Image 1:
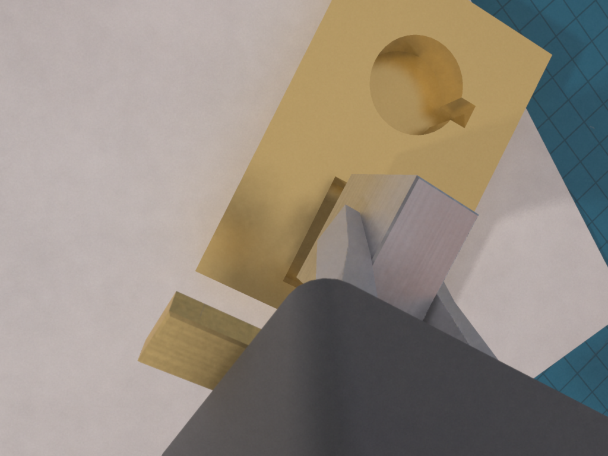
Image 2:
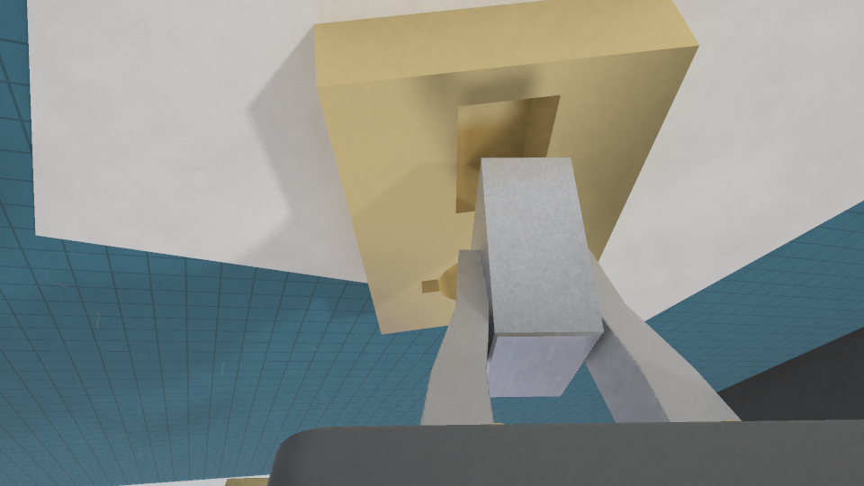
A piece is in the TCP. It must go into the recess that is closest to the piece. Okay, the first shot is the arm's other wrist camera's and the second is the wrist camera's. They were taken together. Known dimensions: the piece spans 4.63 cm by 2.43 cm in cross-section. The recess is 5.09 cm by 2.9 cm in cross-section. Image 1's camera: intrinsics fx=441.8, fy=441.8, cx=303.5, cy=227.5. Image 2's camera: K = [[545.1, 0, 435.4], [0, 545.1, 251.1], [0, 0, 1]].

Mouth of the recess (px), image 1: (338, 243)
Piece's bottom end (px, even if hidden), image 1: (348, 238)
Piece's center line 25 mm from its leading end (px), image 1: (374, 249)
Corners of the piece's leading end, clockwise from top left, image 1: (351, 176), (396, 203), (345, 299), (298, 275)
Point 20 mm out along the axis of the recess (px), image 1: (349, 248)
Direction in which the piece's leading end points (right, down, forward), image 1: [-0.26, -0.12, 0.96]
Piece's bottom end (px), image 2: (514, 206)
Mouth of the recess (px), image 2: (501, 161)
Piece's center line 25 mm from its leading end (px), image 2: (522, 277)
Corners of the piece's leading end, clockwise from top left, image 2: (483, 157), (567, 157), (539, 245), (472, 245)
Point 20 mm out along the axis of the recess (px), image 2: (515, 212)
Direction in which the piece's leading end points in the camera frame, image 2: [-0.01, -0.85, 0.53]
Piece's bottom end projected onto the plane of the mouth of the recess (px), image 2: (504, 167)
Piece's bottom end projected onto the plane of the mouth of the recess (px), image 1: (339, 235)
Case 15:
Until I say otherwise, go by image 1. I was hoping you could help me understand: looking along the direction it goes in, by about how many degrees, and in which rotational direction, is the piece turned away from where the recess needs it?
2° clockwise
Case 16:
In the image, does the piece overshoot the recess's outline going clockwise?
Yes.
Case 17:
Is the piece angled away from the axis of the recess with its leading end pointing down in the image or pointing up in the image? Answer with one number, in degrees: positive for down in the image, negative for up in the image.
-3
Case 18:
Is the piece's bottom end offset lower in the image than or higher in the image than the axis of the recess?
Higher
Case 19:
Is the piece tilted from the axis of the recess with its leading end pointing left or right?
Left
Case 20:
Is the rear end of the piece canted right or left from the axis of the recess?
Right
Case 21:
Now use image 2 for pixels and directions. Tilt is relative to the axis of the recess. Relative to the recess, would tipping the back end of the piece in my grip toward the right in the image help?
Yes
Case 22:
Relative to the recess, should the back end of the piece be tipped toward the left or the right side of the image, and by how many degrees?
Toward the right side, 7 degrees
